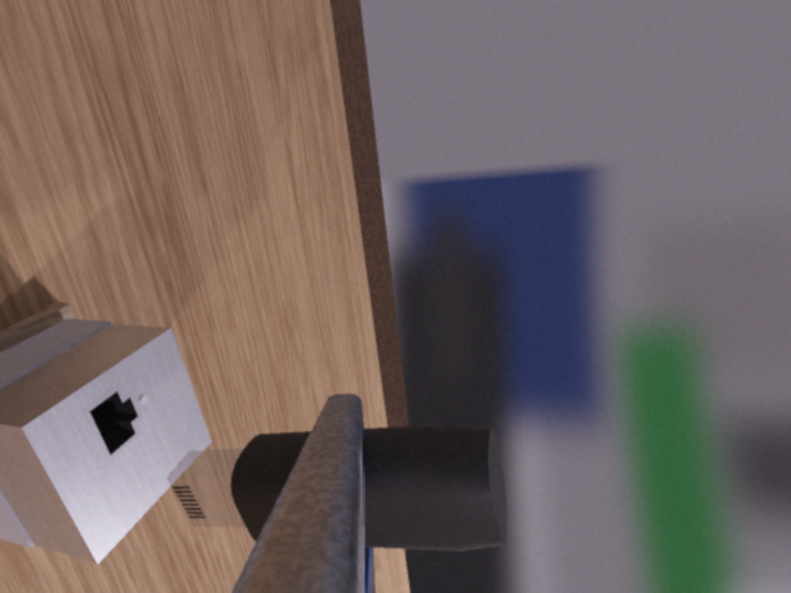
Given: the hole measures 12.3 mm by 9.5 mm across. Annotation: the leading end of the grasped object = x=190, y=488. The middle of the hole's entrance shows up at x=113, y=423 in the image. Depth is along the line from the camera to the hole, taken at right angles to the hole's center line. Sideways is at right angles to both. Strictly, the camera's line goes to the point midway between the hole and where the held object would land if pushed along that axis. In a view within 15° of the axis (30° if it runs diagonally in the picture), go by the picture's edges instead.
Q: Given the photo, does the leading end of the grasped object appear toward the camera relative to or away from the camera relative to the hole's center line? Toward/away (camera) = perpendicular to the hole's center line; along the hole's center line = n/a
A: Toward
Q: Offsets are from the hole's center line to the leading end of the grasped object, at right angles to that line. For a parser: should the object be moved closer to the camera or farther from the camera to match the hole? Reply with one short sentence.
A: It should be moved farther from the camera.
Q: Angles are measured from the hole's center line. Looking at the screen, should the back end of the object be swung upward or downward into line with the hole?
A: downward
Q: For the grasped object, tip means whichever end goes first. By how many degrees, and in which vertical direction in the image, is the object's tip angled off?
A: 9° down
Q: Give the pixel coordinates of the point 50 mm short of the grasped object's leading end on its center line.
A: x=459, y=485
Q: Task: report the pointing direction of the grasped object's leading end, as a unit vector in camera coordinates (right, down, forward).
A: [-0.94, 0.13, 0.31]
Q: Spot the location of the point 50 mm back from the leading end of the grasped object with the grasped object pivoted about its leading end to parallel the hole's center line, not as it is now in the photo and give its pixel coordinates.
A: x=461, y=543
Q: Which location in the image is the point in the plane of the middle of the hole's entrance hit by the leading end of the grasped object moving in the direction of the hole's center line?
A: x=70, y=463
